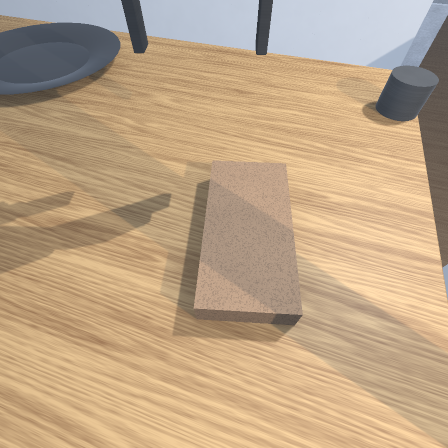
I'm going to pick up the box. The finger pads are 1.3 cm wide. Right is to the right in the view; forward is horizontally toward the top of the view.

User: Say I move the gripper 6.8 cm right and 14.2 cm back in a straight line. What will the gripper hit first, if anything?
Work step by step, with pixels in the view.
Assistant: Path of the gripper's tip: (200, 49) to (344, 194)
Height above the table: 12.0 cm to 12.0 cm
Nothing is in the way.
Answer: Nothing
